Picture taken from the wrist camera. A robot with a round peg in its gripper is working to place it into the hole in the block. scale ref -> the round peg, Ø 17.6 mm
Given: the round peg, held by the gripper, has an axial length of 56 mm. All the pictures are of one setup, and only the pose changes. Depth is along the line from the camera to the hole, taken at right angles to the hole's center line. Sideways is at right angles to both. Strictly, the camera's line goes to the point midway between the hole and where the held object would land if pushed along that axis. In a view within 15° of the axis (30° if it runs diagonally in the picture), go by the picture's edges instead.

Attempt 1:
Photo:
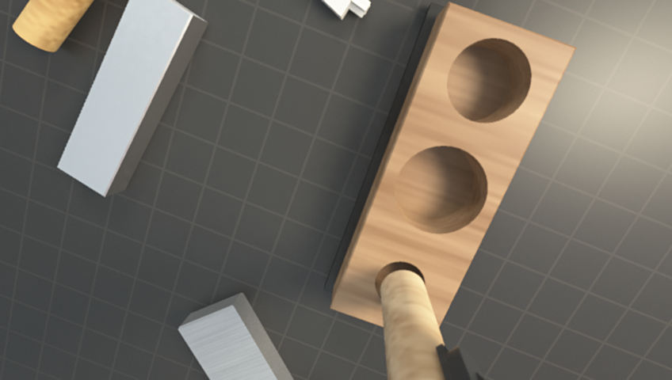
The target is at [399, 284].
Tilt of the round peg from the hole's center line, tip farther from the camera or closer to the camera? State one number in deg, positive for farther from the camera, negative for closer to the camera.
0

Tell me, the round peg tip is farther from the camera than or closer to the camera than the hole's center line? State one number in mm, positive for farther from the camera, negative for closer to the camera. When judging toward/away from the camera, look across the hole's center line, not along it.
0.3

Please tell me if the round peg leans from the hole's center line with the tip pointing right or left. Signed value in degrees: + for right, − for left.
0

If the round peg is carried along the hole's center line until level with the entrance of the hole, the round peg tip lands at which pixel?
[401, 284]

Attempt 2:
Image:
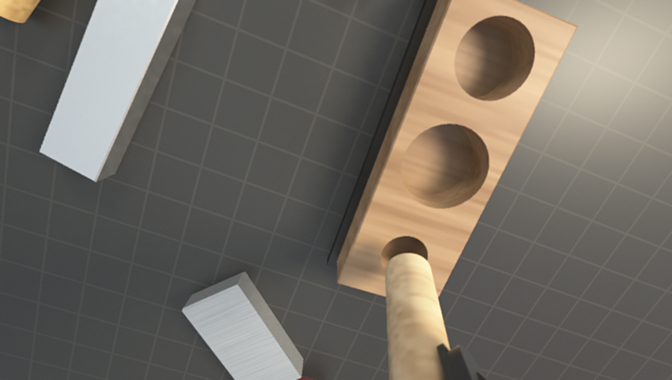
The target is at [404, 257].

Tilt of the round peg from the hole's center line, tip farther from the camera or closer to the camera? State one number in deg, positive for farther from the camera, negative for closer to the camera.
-3

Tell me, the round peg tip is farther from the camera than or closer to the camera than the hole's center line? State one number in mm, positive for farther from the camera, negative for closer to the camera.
-2.3

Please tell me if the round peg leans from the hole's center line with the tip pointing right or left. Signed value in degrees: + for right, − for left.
8

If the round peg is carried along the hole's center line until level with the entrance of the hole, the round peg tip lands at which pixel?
[401, 253]

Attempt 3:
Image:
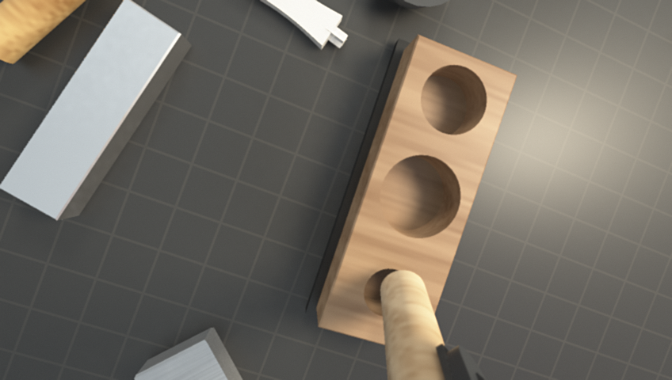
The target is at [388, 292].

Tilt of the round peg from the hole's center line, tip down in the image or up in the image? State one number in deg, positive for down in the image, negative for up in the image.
-10

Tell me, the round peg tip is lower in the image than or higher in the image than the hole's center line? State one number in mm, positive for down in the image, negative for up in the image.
-3.5

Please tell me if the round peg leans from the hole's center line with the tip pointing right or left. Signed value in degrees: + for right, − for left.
11

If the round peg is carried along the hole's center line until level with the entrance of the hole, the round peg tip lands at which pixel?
[399, 284]

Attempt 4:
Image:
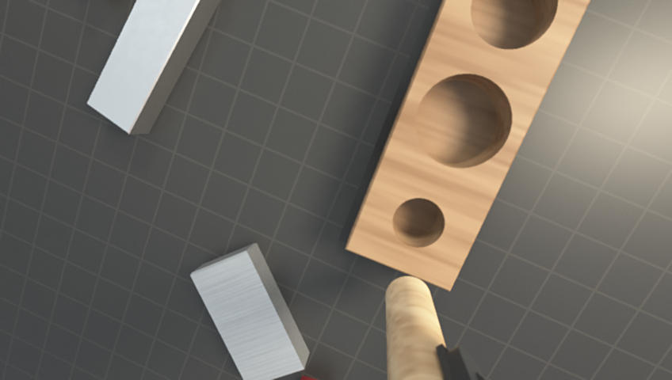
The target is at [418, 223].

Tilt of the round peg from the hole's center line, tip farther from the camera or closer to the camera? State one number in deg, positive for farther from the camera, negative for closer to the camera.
0

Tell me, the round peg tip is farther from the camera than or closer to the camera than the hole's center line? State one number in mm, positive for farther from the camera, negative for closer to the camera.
27.4

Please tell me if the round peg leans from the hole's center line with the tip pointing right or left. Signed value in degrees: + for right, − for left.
0

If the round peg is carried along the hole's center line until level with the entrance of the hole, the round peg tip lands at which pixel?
[407, 291]

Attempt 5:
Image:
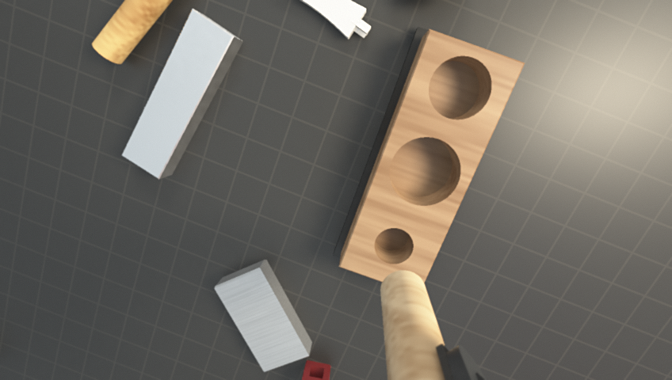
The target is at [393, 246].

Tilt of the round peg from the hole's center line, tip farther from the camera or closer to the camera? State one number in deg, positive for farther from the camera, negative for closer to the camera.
0

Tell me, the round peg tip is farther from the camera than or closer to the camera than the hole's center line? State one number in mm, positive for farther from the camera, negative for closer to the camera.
0.0

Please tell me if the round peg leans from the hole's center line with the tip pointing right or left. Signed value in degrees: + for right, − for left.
0

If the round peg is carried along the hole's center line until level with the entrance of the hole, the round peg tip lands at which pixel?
[393, 246]

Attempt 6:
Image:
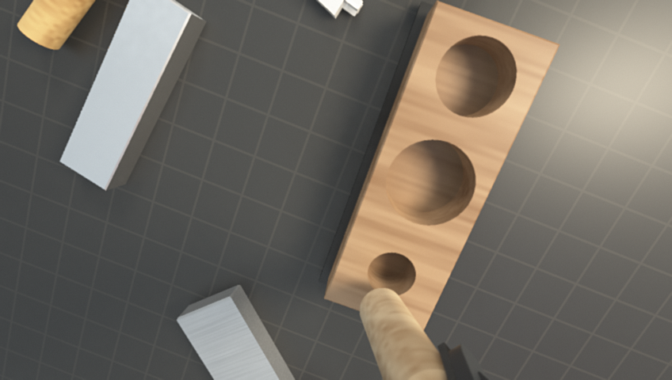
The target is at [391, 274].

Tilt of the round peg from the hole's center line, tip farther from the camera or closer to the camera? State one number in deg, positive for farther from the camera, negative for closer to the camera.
9

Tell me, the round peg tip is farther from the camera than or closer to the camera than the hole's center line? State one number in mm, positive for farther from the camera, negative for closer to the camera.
9.7

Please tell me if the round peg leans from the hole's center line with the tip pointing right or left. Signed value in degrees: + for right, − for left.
-11

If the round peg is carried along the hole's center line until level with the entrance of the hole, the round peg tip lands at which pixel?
[379, 296]

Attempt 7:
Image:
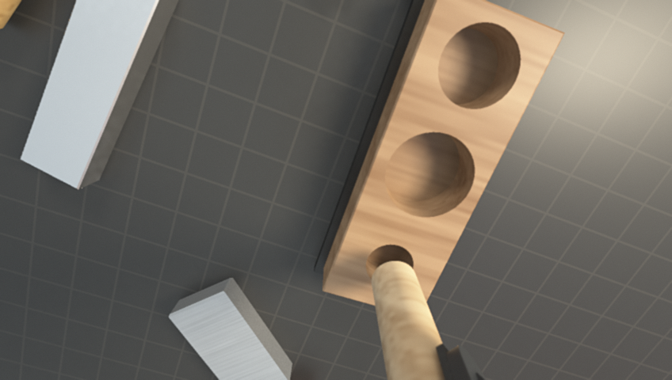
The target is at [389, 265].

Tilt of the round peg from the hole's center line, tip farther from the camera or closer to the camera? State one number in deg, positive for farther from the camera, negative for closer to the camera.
0

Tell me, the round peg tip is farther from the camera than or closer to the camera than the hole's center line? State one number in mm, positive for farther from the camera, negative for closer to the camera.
-0.4

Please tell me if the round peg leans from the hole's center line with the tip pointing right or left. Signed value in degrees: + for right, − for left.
0

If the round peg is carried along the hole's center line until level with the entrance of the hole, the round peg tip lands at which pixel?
[389, 264]

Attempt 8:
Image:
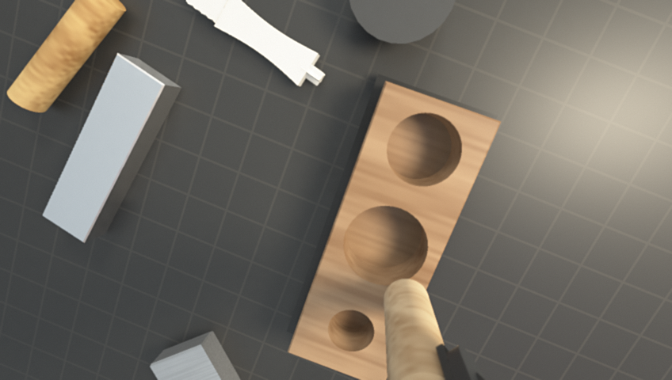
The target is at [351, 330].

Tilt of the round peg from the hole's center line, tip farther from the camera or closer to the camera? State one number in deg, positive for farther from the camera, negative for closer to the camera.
3

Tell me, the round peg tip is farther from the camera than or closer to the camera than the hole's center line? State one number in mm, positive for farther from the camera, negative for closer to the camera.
-19.0

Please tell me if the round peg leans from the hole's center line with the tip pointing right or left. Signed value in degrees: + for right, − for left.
1

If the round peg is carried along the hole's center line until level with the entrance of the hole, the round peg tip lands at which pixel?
[404, 290]
